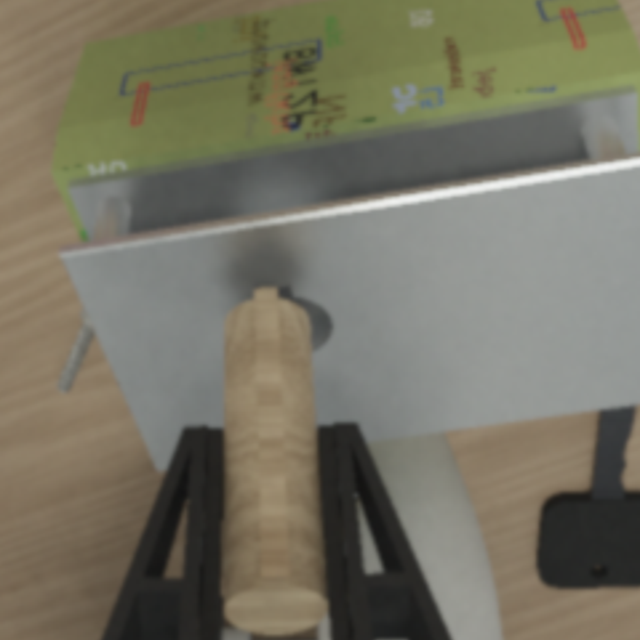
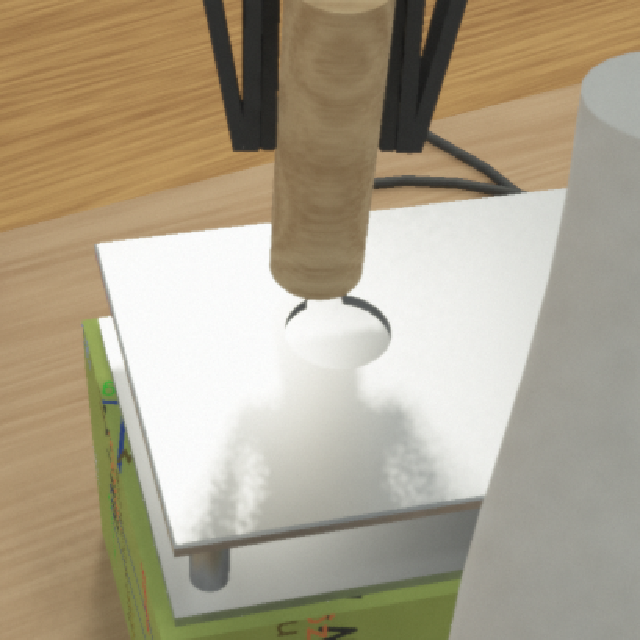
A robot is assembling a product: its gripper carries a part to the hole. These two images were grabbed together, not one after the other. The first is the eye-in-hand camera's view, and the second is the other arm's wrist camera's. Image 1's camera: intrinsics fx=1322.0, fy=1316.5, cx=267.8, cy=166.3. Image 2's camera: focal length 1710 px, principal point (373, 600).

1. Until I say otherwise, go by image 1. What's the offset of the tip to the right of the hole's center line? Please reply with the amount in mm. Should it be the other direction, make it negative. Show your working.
Tip at (266, 325), hole at (285, 328)
Gap along the axis ≈ 5.1 mm
Pushed straight in, it lands at (266, 299)
Its miss has a component of 18.6 px to the left
Scale that way ≈ 6.79 px/mm
Offset = 18.6 / 6.79 = 2.7 mm
Answer: -2.7
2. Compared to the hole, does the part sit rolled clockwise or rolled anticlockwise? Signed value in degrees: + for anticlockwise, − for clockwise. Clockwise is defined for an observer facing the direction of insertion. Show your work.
Across its tip, its midline runs from (223, 326) to (309, 324)
Matched to the hole, that would run from (224, 331) to (308, 319)
So it's rolled about 11° clockwise
Answer: -11
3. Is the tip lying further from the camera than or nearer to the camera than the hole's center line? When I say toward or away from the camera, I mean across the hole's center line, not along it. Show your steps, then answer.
Image 1: tip at (266, 325), hole at (285, 328)
Image 2: tip at (315, 266), hole at (338, 330)
Let g be the gap along the axis, d the offset away from image 1's camera, and s the offset to the right in image 1
s ≈ -2.7 mm
In image 1 it looks -0.5 mm out along the axis: 0.76 g + 0.66 d + 0.01 s = -0.5
In image 2 it looks 7.9 mm out along the axis: 0.72 g - 0.69 d + 0.1 s = 7.9
Solving: g = 5.1 mm, d = -6.6 mm
Answer: nearer
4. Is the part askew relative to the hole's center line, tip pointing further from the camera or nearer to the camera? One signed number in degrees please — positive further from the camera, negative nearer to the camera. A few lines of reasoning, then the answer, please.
If it were straight, the part would be seen about 49° from end-on
It's seen about 51° from end-on
Its rear end leans 51 - 49 = 2° further from the camera, so its tip points nearer to the camera
Answer: -2
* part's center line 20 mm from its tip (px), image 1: (270, 444)
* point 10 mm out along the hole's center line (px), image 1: (287, 381)
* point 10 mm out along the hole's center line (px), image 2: (343, 272)
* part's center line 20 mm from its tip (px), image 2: (326, 146)
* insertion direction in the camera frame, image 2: [-0.08, 0.60, 0.80]
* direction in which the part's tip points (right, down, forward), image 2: [-0.09, 0.57, 0.82]
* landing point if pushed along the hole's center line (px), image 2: (313, 295)
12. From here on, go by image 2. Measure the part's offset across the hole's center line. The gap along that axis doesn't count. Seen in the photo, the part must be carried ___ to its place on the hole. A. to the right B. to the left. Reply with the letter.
A
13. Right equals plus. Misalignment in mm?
-3.6 mm
